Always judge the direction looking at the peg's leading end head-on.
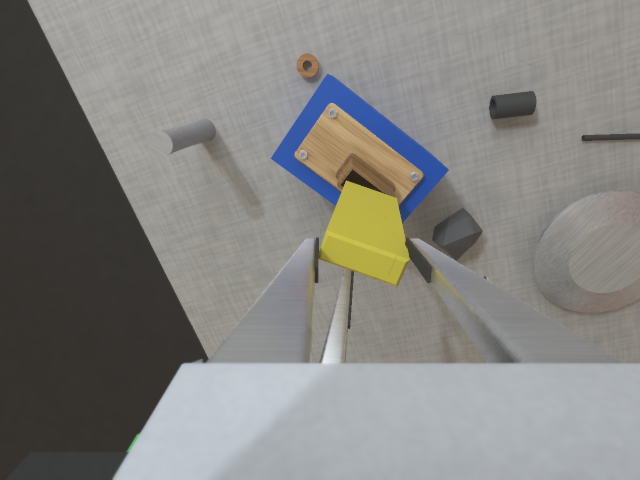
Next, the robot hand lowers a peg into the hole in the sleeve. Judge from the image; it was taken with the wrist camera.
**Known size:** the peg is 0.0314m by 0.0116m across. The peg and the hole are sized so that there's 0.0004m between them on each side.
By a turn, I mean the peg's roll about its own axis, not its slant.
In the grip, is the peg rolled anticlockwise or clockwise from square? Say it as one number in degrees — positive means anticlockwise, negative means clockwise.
+18

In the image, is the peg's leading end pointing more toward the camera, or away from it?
away
